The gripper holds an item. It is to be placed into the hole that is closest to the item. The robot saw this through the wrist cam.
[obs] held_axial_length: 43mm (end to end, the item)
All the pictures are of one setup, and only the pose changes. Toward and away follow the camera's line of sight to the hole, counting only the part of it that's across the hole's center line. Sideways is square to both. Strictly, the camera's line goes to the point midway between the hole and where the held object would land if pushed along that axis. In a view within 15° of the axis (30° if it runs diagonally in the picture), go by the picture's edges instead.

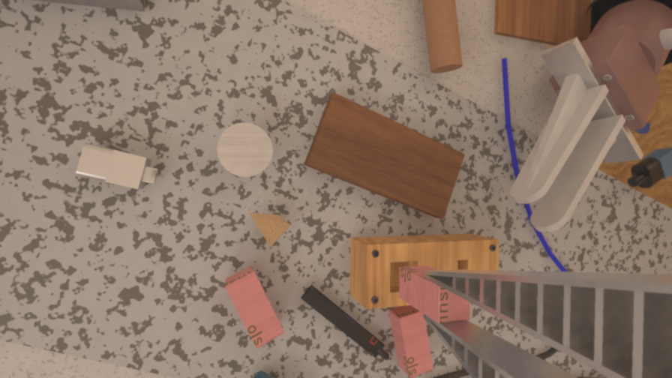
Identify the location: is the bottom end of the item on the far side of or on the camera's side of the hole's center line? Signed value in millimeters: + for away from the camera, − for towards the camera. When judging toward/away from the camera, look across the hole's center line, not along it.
0.0
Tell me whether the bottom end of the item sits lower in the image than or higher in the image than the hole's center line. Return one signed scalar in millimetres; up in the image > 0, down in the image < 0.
0.0
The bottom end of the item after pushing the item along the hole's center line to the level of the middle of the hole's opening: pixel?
[403, 276]

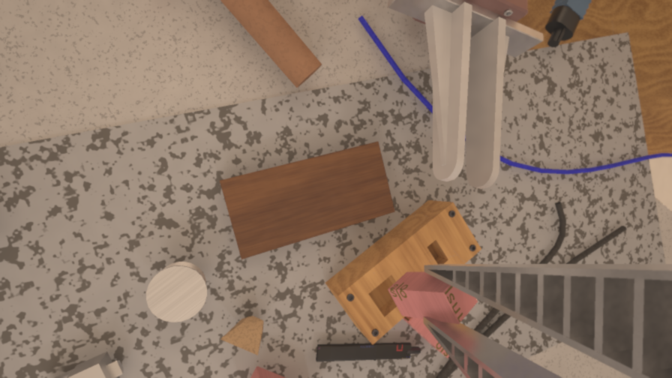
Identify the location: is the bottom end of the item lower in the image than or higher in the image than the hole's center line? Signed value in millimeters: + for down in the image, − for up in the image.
-5.5
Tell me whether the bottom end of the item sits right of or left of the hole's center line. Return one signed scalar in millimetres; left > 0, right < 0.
-3.7
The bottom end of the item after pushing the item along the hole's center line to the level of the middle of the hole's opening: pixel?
[393, 286]
